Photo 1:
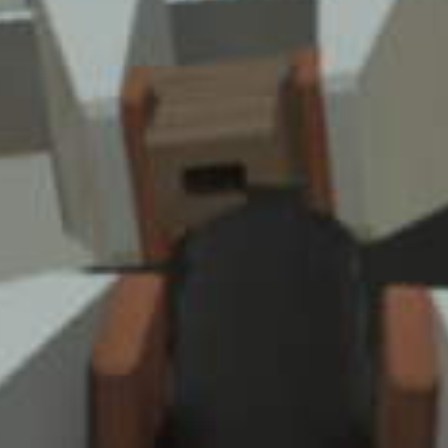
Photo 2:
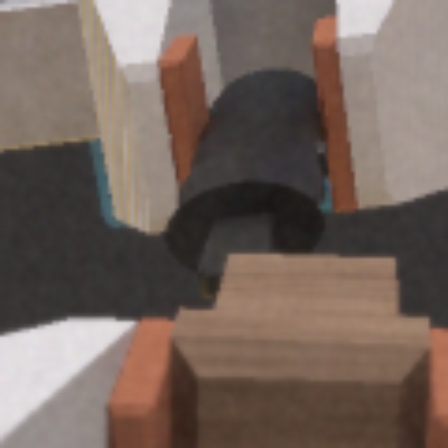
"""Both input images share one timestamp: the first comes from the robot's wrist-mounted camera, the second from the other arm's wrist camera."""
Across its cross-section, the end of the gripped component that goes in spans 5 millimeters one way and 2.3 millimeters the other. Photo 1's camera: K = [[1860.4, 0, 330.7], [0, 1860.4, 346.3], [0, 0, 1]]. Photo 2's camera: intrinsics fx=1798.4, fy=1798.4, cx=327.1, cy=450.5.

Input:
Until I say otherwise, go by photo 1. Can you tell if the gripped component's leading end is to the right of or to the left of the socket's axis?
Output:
right

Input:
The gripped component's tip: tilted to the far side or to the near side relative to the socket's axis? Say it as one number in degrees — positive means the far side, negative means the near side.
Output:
0

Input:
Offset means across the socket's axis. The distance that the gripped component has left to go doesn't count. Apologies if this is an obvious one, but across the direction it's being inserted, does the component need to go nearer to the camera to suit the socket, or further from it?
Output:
further

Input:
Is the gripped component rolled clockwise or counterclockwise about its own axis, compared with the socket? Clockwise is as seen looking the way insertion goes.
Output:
clockwise

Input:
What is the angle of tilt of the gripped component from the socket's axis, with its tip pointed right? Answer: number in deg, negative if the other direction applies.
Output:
-1
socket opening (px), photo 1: [214, 180]
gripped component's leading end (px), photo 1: [277, 194]
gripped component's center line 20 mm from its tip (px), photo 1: [274, 274]
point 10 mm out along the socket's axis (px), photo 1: [206, 214]
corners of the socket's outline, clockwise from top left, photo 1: [179, 168], [244, 161], [248, 192], [183, 199]
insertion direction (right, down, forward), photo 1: [0.00, -0.34, 0.94]
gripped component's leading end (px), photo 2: [233, 284]
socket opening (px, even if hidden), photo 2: [311, 312]
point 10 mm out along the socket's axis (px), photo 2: [315, 270]
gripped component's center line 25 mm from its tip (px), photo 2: [250, 200]
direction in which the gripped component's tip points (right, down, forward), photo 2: [-0.01, 0.36, -0.93]
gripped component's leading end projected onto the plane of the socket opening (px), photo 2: [227, 311]
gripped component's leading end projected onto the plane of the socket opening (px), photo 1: [280, 174]
